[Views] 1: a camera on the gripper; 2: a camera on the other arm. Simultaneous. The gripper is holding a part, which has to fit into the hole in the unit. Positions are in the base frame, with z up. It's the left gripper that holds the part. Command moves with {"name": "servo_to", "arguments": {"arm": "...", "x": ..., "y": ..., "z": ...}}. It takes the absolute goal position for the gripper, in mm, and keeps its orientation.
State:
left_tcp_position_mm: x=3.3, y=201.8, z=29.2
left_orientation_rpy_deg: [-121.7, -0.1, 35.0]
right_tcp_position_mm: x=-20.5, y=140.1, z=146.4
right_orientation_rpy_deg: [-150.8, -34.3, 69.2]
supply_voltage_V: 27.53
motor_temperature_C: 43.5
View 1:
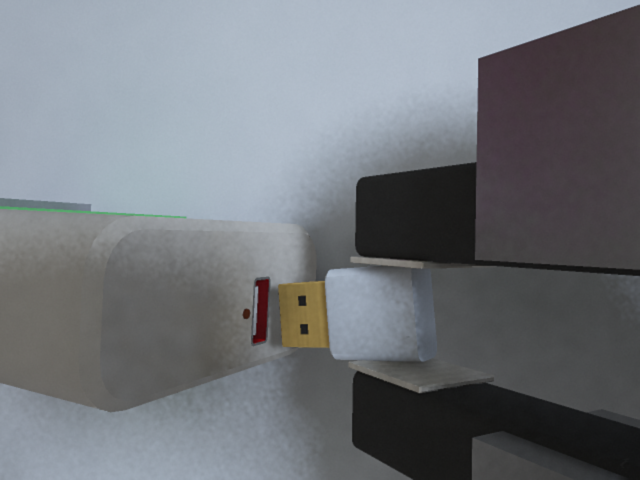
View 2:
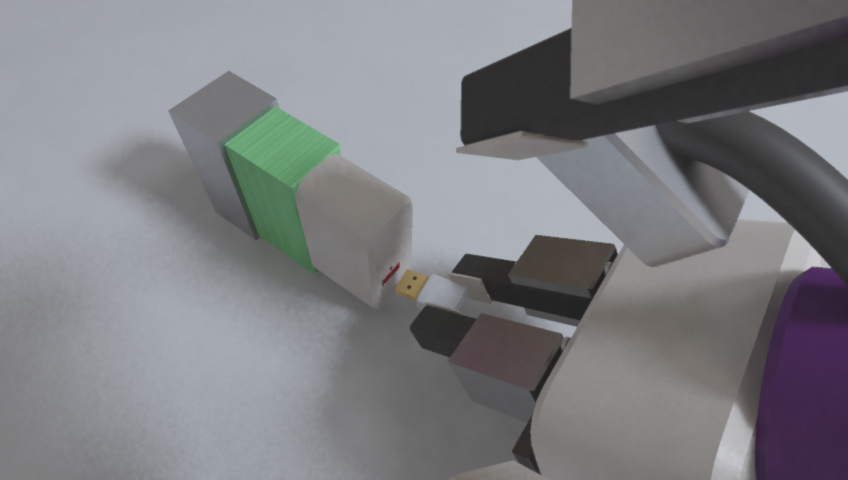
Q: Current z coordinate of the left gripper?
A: 29.2 mm
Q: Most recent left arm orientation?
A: [-121.7, -0.1, 35.0]
